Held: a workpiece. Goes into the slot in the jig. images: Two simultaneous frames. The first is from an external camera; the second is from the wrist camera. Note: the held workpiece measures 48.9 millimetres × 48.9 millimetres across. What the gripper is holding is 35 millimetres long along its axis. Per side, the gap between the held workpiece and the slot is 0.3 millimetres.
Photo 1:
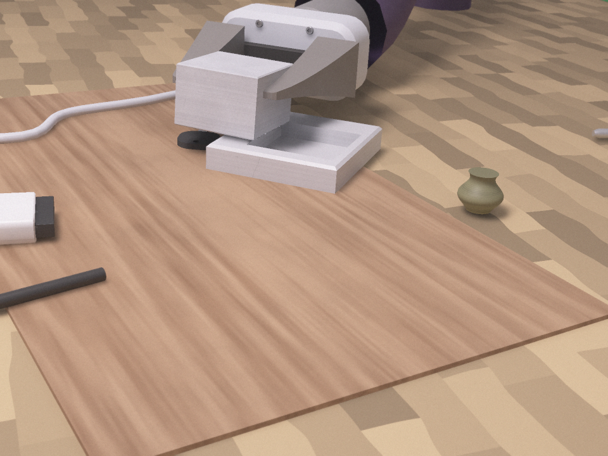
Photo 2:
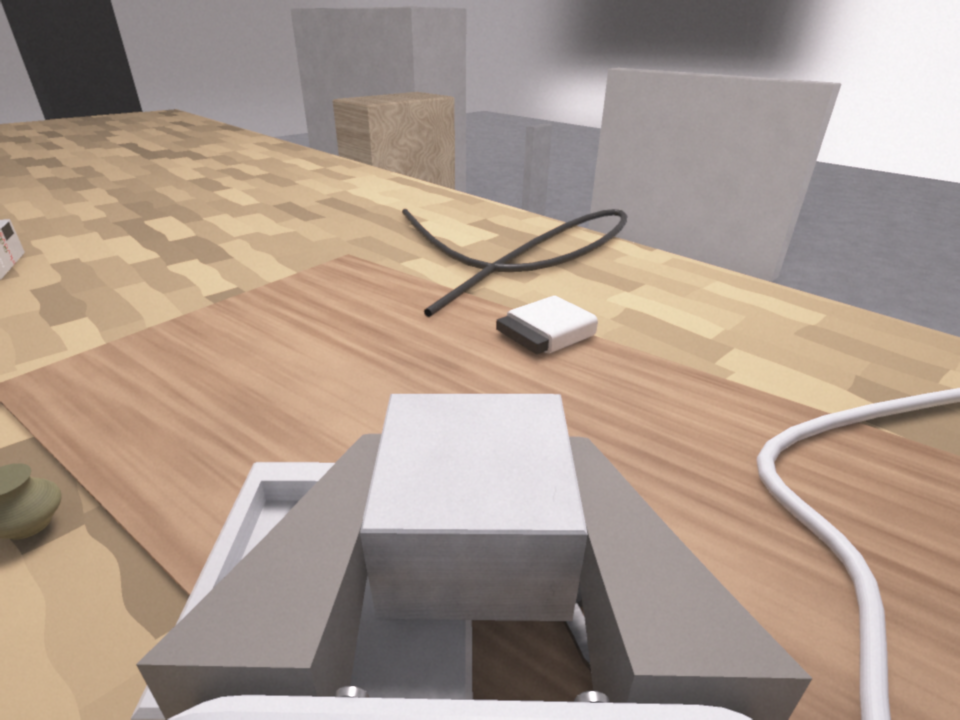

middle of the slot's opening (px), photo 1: [305, 139]
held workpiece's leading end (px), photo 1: [233, 123]
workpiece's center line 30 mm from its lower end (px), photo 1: [236, 71]
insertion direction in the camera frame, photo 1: [-0.06, 0.91, 0.41]
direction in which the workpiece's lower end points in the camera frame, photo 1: [-0.09, 0.92, 0.37]
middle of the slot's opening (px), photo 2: [319, 541]
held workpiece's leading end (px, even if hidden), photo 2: [475, 540]
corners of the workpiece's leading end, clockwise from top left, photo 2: [402, 478], [549, 479], [569, 620], [379, 617]
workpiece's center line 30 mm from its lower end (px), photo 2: [474, 465]
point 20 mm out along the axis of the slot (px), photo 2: [309, 491]
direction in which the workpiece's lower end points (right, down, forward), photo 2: [0.01, 0.82, 0.57]
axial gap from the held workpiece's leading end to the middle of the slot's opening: 1.6 mm
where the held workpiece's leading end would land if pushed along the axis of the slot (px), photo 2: [474, 544]
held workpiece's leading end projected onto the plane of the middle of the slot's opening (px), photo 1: [233, 126]

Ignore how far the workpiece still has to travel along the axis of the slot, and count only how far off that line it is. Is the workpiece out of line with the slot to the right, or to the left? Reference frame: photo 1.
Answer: left

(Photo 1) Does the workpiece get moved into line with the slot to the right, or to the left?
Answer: right

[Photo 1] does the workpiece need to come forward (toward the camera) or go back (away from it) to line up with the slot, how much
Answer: forward, 18.2 mm

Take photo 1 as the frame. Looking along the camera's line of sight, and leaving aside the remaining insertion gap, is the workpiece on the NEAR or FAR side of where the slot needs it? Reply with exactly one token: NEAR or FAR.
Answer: FAR

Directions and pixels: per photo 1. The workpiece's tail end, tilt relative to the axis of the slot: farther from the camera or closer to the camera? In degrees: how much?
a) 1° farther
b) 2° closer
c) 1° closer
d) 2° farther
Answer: d

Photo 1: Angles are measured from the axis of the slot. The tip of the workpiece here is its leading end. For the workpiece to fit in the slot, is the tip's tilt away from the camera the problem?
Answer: No

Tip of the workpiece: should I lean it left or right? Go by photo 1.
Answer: Right.

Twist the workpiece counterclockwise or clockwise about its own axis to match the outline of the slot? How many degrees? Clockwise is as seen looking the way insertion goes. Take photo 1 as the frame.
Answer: counterclockwise, 1°

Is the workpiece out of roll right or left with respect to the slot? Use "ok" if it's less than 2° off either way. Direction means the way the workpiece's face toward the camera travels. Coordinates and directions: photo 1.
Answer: ok

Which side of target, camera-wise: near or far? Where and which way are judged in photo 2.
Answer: Near.

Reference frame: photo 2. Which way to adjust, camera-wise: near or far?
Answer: Far.
